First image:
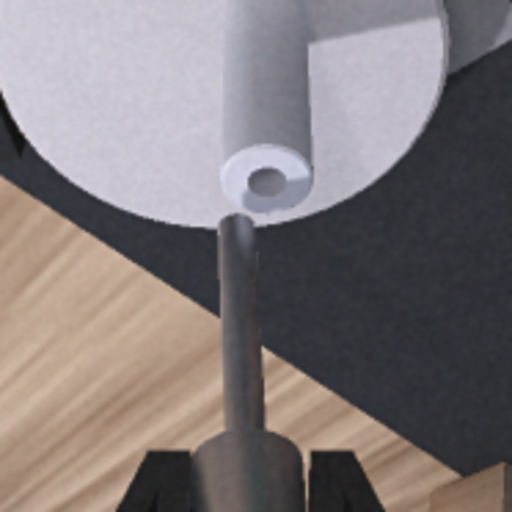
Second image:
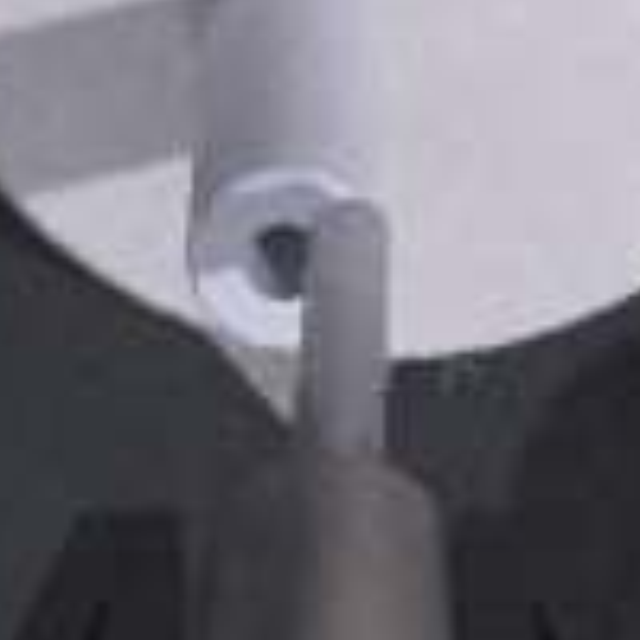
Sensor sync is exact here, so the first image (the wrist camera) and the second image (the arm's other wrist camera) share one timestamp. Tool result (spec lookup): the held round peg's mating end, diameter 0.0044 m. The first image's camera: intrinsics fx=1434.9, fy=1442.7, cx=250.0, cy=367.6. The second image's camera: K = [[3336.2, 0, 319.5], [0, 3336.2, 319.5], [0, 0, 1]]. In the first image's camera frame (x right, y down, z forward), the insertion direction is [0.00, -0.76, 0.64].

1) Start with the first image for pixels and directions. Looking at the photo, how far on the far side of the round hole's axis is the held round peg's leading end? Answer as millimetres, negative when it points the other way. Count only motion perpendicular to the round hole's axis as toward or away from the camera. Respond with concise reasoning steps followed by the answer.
The first image: tip at [236, 227], round hole at [267, 182]
The second image: tip at [350, 234], round hole at [284, 262]
Let g be the gap along the axis, d the offset away from the first image's camera, and s the offset to the right in the first image
s ≈ -3.6 mm
In the first image it looks 5.2 mm out along the axis: 0.68 g + 0.74 d + 0.01 s = 5.2
In the second image it looks -1.6 mm out along the axis: 0.43 g - 0.9 d + 0.03 s = -1.6
Solving: g = 3.9 mm, d = 3.5 mm
Final answer: 3.5
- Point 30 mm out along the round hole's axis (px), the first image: [270, 378]
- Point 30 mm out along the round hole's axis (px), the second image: [276, 538]
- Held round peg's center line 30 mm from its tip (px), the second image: [332, 515]
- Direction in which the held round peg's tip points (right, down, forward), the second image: [0.04, -0.45, 0.89]
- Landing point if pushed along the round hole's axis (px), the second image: [350, 204]
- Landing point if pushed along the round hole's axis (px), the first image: [236, 204]

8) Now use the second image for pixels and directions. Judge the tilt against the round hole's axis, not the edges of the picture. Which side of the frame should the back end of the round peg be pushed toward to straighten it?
Right
